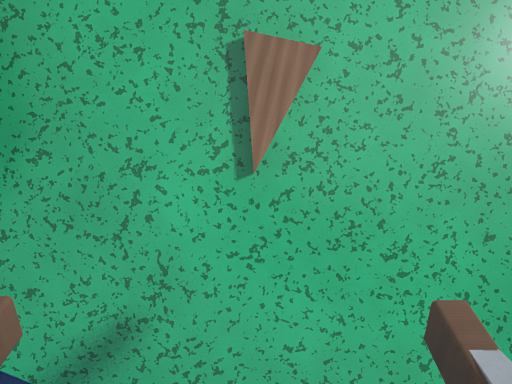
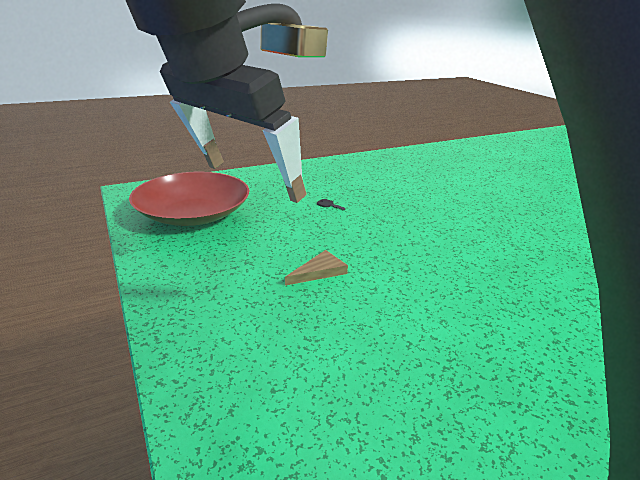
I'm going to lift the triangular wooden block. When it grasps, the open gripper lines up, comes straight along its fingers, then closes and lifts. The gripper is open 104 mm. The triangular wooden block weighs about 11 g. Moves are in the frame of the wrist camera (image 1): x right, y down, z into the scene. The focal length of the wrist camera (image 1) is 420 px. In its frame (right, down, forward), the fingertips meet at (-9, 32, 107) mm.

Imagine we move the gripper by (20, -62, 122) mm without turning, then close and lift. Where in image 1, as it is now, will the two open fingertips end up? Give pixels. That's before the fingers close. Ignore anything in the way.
(181, 137) and (371, 138)

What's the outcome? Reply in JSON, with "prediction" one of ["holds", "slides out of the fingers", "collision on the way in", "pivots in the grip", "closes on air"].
{"prediction": "holds"}

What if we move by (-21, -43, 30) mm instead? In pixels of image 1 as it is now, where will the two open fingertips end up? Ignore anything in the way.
(5, 159) and (323, 160)
